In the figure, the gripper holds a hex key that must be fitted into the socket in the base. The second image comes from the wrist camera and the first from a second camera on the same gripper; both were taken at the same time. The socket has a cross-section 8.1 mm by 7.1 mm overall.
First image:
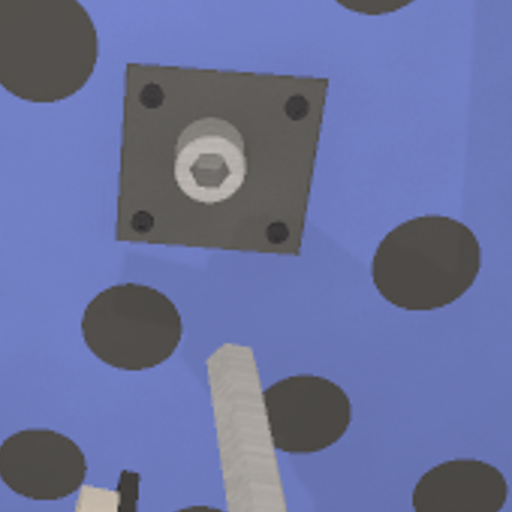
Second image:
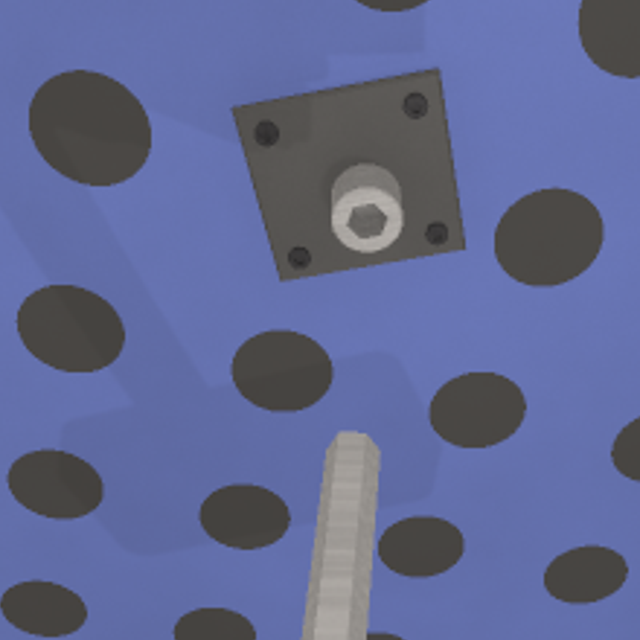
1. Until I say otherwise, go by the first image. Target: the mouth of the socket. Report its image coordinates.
[210, 170]

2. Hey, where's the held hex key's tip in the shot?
[231, 362]

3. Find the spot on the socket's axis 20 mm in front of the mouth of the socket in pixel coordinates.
[210, 214]

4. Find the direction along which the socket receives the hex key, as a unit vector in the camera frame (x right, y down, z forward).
[0.07, -0.58, 0.81]

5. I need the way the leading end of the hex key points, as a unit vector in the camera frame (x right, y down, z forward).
[-0.01, -0.58, 0.81]

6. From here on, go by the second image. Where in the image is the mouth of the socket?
[367, 221]

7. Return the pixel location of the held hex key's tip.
[353, 448]

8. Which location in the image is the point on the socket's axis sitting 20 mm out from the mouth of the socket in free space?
[369, 275]

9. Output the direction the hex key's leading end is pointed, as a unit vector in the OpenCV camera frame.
[0.04, -0.66, 0.75]

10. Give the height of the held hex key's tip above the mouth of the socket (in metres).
0.0682

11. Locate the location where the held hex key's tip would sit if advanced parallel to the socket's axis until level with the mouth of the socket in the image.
[349, 220]

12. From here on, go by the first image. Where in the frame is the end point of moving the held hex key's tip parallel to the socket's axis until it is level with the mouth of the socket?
[226, 176]

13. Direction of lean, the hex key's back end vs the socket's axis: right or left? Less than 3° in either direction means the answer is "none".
Right

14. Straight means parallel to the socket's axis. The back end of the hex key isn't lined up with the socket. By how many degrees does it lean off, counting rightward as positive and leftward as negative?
+5°

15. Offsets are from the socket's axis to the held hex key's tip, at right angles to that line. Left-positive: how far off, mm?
-3.1 mm

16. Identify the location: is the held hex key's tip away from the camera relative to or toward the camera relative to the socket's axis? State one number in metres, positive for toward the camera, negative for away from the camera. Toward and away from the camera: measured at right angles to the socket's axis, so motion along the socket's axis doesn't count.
-0.0012

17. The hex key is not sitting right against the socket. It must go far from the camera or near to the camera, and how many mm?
Near to the camera, by 1.2 mm.

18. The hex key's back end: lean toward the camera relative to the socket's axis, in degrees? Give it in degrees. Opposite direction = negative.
0

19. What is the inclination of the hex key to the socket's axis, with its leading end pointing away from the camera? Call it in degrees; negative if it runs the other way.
0

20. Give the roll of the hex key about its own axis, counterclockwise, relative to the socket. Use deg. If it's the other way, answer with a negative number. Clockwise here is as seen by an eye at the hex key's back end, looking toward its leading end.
-9

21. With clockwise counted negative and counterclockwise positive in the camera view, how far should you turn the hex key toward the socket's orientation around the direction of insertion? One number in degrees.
+9°
